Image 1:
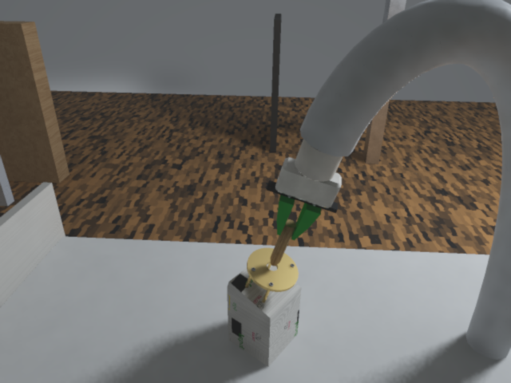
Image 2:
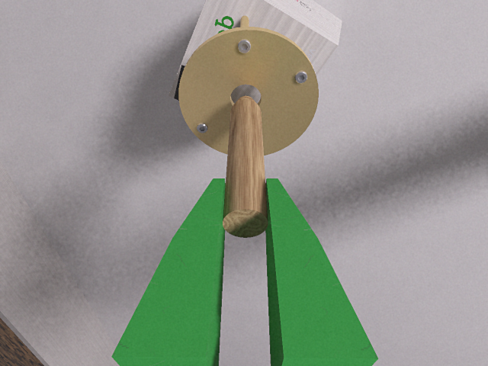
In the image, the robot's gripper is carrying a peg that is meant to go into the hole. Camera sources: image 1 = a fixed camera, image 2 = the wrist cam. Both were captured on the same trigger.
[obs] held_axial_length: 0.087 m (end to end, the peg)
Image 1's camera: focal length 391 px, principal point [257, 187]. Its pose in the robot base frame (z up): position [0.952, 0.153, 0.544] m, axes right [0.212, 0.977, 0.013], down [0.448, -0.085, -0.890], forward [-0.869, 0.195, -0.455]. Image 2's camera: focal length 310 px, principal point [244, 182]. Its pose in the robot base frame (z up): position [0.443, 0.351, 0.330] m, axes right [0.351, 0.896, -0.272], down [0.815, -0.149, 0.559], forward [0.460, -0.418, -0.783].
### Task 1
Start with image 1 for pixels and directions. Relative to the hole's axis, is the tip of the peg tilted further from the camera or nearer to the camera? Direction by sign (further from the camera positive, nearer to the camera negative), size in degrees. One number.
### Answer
-0.2
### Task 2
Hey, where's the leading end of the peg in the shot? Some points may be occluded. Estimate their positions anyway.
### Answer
[273, 263]
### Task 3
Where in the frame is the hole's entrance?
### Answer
[272, 266]
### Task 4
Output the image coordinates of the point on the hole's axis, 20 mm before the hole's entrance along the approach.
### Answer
[276, 257]
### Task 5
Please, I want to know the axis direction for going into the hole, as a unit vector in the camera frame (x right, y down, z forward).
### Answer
[-0.25, 0.76, 0.60]
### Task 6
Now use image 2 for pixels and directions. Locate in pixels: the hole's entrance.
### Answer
[245, 98]
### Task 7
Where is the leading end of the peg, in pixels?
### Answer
[245, 104]
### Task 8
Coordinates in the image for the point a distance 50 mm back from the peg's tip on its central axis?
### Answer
[245, 160]
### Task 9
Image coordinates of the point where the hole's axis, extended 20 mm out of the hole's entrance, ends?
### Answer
[245, 117]
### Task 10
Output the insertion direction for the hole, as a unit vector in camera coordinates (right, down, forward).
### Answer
[0.01, -0.69, 0.72]
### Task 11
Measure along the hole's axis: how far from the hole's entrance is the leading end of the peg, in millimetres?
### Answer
6.0 mm
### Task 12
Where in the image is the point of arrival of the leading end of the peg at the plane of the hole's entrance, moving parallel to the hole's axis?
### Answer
[245, 98]
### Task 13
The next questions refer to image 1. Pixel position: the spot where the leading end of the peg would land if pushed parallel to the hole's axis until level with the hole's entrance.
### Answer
[272, 266]
